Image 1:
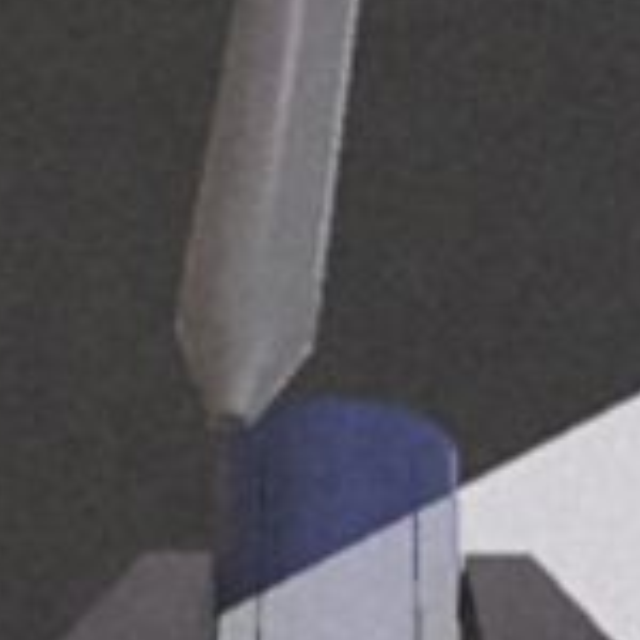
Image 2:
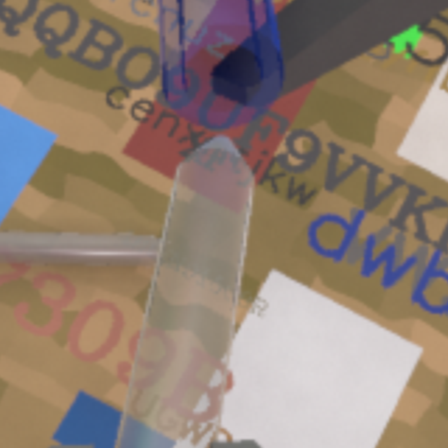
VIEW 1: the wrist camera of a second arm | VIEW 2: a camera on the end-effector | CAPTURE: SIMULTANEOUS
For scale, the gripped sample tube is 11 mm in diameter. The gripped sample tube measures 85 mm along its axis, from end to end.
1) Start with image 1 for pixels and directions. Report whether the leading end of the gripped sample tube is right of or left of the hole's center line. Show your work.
Tip at (229, 423), hole at (338, 462)
Gap along the axis ≈ 4.2 mm
Pushed straight in, it lands at (228, 470)
Its miss has a component of 109.9 px left
Scale that way ≈ 13.37 px/mm
Offset = 109.9 / 13.37 = 8.2 mm
Answer: left

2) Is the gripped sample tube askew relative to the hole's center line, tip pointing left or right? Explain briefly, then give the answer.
Tip at (229, 423)
30 mm back along its center line: (272, 157)
If it were straight, that would be at (240, 119)
The difference has a component of 32.3 px right
At about 11.77 px/mm, that's 32.3 / 11.77 = 2.7 mm
Its back end leans asin(2.7 / 30) = 5° that way, so its tip points left
Answer: left

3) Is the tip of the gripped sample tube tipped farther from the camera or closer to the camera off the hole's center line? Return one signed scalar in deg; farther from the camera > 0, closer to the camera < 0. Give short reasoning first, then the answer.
Tip at (229, 423)
30 mm back along its center line: (272, 157)
If it were straight, that would be at (240, 119)
The difference has a component of 33.0 px farther from the camera
At about 7.6 px/mm, that's 33.0 / 7.6 = 4.3 mm
Its back end leans asin(4.3 / 30) = 8° that way, so its tip points closer to the camera
Answer: -8

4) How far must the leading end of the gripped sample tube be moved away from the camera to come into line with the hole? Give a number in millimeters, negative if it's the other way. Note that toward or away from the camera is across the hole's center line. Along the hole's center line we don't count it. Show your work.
Image 1: tip at (229, 423), hole at (338, 462)
Image 2: tip at (221, 143), hole at (222, 77)
Let g be the gap along the axis, d the offset away from image 1's camera, and s the offset to the right in image 1
s ≈ -8.2 mm
In image 1 it looks 3.0 mm out along the axis: 0.86 g - 0.51 d - 0.02 s = 3.0
In image 2 it looks -1.1 mm across the axis (right is positive): -1.0 d - 0.05 s = -1.1
Solving: g = 4.2 mm, d = 1.5 mm
Answer: -1.5
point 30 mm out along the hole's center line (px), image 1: (338, 148)
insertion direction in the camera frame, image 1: [0.00, 0.85, -0.52]
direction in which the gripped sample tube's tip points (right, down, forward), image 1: [-0.09, 0.76, -0.64]
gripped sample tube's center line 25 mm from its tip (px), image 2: (202, 246)
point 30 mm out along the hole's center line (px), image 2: (236, 211)
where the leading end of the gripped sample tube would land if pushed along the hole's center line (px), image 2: (219, 126)

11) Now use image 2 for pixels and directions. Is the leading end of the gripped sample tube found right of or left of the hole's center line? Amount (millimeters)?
1.1 mm left

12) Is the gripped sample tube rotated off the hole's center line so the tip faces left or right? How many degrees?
9° right
